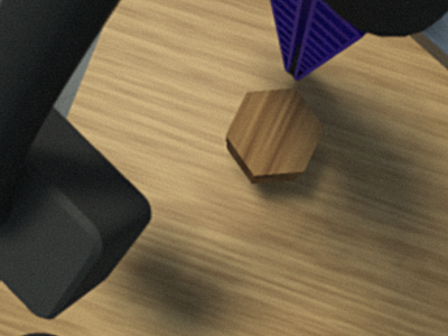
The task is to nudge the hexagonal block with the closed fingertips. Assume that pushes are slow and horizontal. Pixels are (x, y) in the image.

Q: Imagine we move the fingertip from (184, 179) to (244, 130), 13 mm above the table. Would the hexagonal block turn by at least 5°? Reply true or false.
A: true
